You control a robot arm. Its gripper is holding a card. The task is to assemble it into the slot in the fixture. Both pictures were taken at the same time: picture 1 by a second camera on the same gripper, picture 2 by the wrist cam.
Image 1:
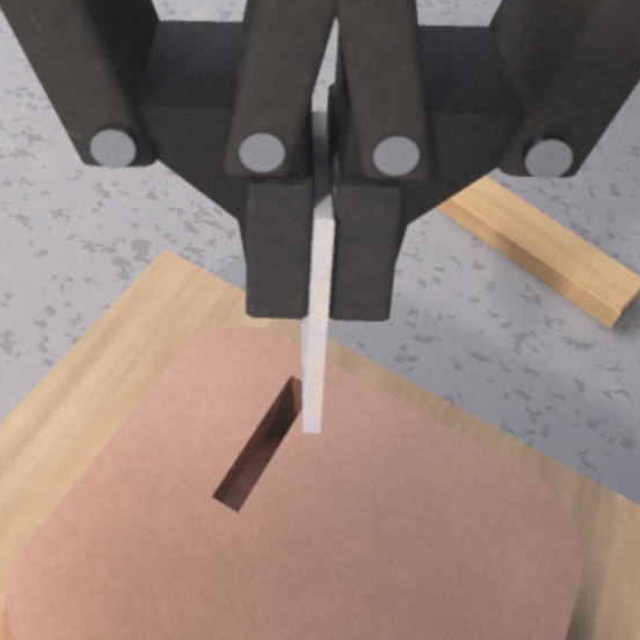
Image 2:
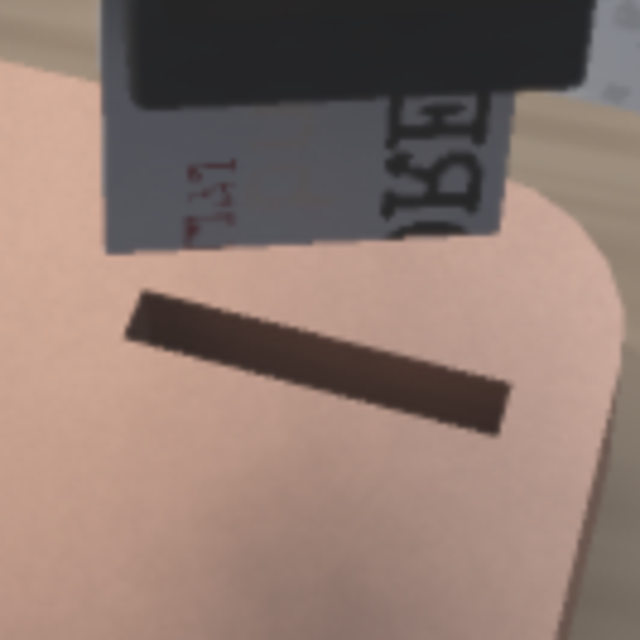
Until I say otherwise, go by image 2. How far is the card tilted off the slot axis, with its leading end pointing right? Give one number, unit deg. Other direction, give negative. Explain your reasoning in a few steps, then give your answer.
Leading end at (301, 235)
10 mm back along its center line: (307, 107)
If it were straight, that would be at (293, 136)
The difference has a component of 15.6 px right
At about 17.31 px/mm, that's 15.6 / 17.31 = 0.9 mm
Its top leans asin(0.9 / 10) = 5° that way, so its leading end points left
Answer: -5
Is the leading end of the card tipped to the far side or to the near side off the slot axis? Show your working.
Leading end at (301, 235)
10 mm back along its center line: (307, 107)
If it were straight, that would be at (293, 136)
The difference has a component of 31.4 px to the far side
At about 13.93 px/mm, that's 31.4 / 13.93 = 2.3 mm
Its top leans asin(2.3 / 10) = 13° that way, so its leading end points to the near side
Answer: near side
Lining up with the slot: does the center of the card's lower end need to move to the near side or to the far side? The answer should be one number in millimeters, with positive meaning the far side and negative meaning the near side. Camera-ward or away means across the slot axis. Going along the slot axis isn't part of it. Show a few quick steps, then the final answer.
Image 2: leading end at (301, 235), slot at (314, 360)
Image 1: leading end at (309, 365), slot at (266, 439)
Let g be the gap along the axis, d the offset away from image 2's camera, and s the offset to the right in image 2
s ≈ -0.2 mm
In image 2 it looks 7.5 mm out along the axis: 0.51 g + 0.86 d = 7.5
In image 1 it looks 10.9 mm out along the axis: 0.62 g - 0.16 d + 0.77 s = 10.9
Solving: g = 17.4 mm, d = -1.6 mm
Answer: 1.6
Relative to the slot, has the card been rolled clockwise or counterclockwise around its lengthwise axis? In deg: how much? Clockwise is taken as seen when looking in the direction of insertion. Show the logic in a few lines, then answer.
Across its leading end, its midline runs from (103, 245) to (496, 224)
Matched to the slot, that would run from (116, 189) to (495, 282)
So it's rolled about 24° counterclockwise
Answer: 24° counterclockwise
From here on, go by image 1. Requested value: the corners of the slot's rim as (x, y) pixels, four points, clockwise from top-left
(291, 375), (315, 388), (238, 512), (211, 496)
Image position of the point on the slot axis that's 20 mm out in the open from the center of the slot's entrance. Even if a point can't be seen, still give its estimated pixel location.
(302, 349)
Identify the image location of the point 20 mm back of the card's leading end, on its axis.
(316, 244)
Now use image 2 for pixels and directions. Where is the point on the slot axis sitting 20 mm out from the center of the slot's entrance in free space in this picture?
(301, 187)
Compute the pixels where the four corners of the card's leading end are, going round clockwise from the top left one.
(102, 233), (492, 213), (499, 236), (104, 257)
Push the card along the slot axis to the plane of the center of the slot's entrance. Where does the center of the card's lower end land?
(312, 383)
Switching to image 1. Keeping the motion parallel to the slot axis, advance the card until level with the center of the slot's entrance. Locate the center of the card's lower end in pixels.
(277, 443)
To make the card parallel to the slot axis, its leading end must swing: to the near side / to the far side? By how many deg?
2° to the far side
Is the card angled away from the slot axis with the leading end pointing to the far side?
no
